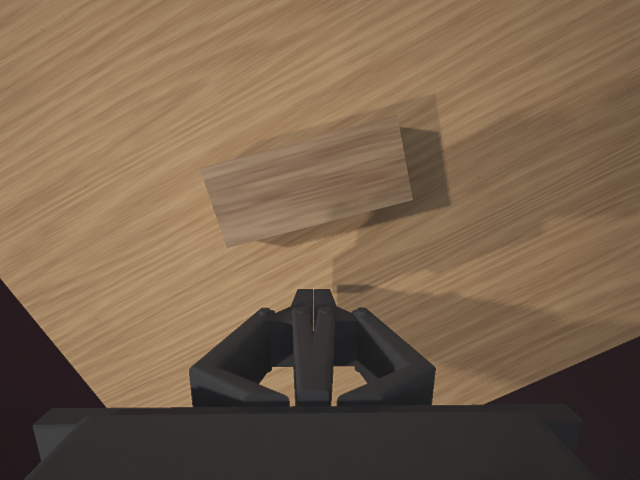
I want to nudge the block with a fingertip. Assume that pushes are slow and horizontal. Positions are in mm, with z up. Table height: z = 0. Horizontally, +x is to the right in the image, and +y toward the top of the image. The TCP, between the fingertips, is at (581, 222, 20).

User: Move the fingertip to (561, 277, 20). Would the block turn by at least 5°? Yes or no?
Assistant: Yes
